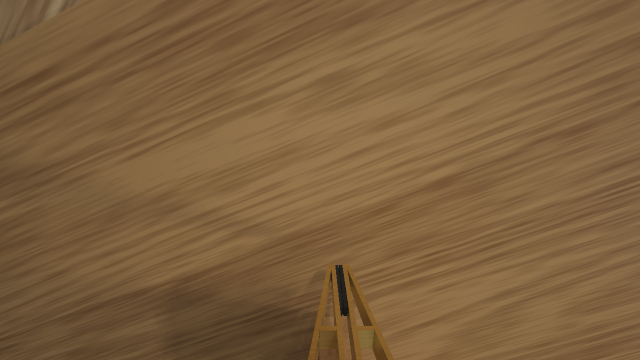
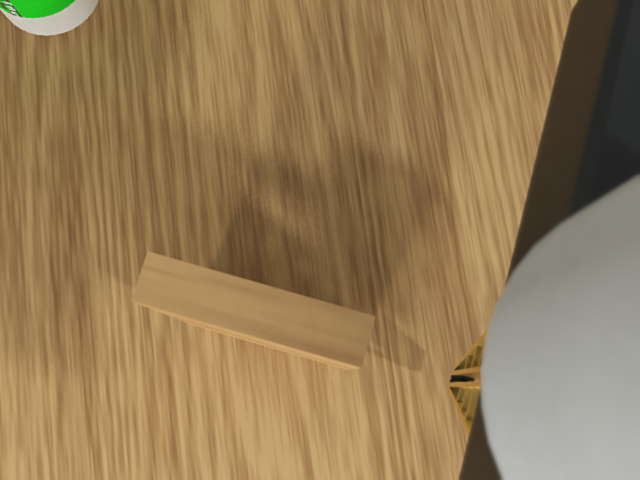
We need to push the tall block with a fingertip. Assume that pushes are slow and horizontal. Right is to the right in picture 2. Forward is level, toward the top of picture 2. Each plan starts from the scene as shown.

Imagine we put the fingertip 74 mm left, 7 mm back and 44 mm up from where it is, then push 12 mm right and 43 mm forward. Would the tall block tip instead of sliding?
Yes.

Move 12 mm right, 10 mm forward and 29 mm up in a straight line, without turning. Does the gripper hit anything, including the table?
No.

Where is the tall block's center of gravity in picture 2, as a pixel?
(265, 321)

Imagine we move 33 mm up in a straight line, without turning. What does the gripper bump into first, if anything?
Nothing

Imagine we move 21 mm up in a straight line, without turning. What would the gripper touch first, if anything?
Nothing
